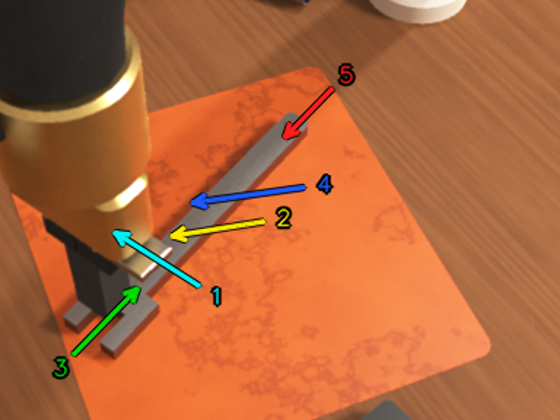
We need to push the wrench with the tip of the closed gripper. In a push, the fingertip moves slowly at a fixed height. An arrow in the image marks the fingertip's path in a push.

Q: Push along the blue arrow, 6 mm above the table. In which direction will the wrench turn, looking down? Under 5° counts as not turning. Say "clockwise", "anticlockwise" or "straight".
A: anticlockwise
